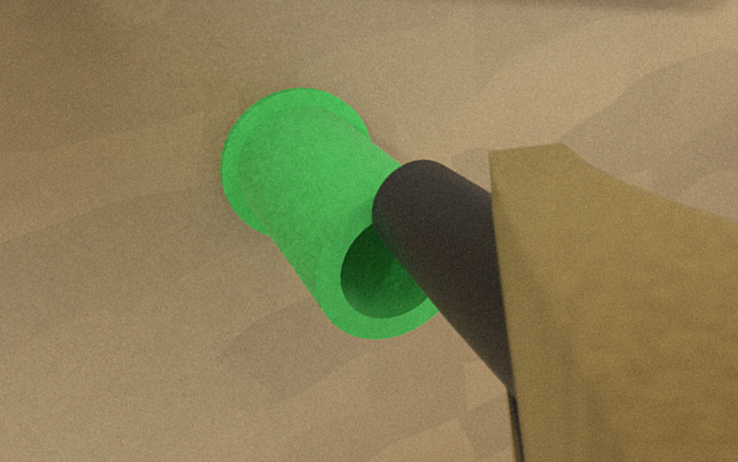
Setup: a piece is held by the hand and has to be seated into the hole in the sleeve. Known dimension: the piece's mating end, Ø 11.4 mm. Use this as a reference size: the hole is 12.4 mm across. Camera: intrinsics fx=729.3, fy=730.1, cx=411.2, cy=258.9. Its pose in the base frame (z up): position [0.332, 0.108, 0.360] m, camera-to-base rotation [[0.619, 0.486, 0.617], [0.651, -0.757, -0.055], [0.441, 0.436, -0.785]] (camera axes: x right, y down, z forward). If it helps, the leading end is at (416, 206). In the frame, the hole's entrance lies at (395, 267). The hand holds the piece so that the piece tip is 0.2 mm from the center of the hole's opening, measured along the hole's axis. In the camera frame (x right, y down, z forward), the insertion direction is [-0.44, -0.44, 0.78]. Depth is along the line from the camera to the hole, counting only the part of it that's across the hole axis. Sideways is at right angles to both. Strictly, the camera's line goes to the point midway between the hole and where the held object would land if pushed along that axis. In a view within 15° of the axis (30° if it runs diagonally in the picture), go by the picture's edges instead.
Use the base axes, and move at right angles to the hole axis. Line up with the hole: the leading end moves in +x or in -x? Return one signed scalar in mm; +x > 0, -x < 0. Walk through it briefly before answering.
Move down in the image ≈ 6.0 mm, along [-0.06, -1.00, 0.00]
Move away from the camera ≈ 3.6 mm, along [1.00, -0.06, 0.00]
x: 6.0 × -0.06 + 3.6 × 1.0 = 3.2 mm
Final answer: +3.2
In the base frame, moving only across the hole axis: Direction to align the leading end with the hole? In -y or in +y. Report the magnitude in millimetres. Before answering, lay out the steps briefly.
Move down in the image ≈ 6.0 mm, along [-0.06, -1.00, 0.00]
Move away from the camera ≈ 3.6 mm, along [1.00, -0.06, 0.00]
y: 6.0 × -1.0 + 3.6 × -0.06 = -6.2 mm
Final answer: 6.2 mm -y
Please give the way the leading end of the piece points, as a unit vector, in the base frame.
[0.00, 0.00, -1.00]
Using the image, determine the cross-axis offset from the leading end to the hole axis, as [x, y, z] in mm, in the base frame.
[3.2, -6.3, 0.0]
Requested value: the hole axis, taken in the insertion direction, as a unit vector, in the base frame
[0.00, 0.00, -1.00]
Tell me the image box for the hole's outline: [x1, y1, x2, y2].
[340, 212, 447, 318]
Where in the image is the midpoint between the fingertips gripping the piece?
(529, 277)
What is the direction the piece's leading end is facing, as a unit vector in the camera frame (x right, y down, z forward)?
[-0.44, -0.44, 0.78]
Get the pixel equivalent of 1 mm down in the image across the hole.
9.5
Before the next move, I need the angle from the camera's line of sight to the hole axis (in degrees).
38
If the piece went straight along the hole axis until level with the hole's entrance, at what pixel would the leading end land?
(415, 205)
